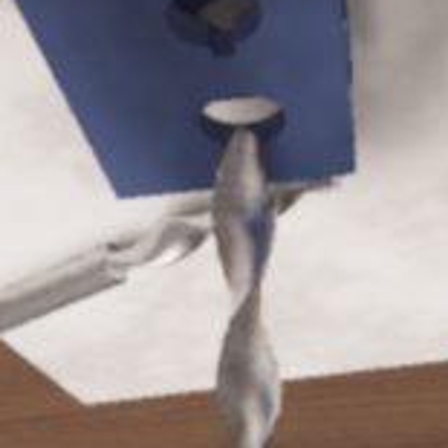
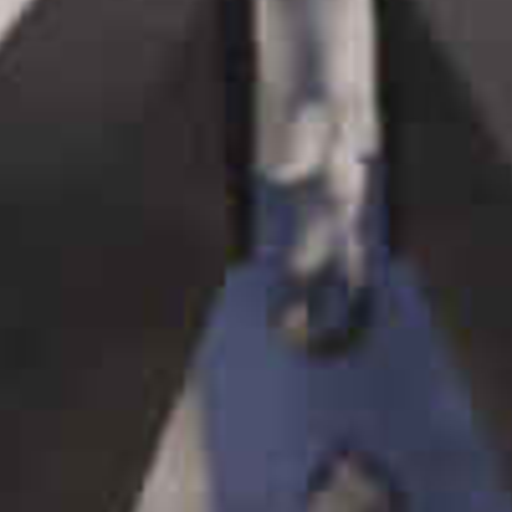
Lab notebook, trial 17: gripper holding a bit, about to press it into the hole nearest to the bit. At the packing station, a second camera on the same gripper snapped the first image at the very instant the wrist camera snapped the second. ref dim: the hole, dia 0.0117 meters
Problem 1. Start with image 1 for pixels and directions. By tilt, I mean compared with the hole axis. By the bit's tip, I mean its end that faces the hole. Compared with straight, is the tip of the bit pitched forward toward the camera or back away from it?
The tip is pitched forward toward the camera.
